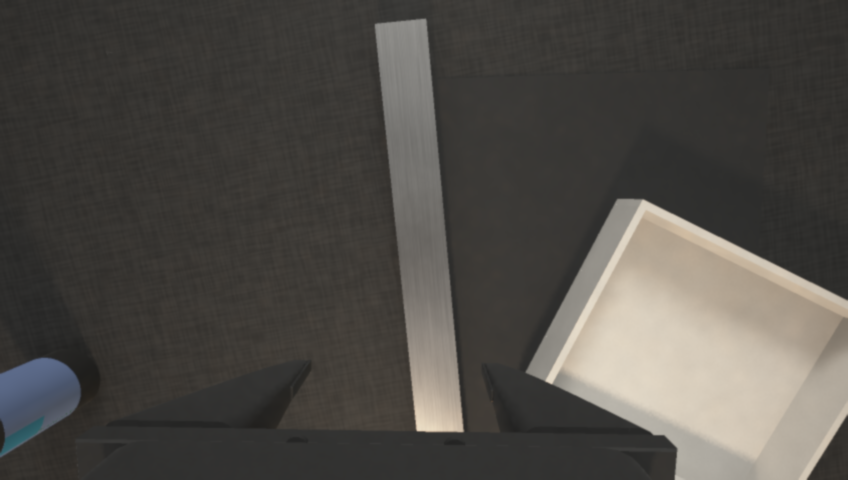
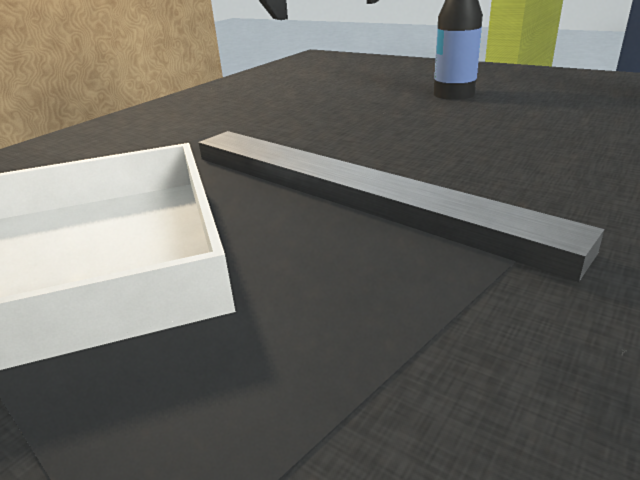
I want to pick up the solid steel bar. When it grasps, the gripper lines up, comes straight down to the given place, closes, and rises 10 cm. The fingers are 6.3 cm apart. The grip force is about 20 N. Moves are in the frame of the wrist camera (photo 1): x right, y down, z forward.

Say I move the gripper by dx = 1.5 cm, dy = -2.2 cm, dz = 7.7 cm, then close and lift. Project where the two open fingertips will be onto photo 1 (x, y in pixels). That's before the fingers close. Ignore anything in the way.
(375, 283) and (488, 285)

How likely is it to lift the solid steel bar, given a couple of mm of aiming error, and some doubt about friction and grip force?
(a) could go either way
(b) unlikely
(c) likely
b

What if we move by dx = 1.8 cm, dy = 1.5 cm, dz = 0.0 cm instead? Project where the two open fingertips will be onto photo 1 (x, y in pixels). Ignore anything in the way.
(360, 406) and (529, 408)

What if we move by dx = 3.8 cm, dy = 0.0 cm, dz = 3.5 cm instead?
(415, 341) and (554, 343)

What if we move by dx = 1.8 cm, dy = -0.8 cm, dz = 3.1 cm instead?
(370, 326) and (511, 328)

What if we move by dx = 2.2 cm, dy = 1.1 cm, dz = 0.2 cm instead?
(372, 391) and (539, 393)

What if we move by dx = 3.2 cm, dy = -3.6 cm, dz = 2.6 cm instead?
(401, 264) and (547, 266)

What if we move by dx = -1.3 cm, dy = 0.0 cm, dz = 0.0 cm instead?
(277, 365) and (446, 368)

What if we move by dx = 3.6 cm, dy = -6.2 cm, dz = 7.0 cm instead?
(413, 210) and (530, 211)

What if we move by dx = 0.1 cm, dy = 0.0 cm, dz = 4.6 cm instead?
(338, 337) and (469, 339)
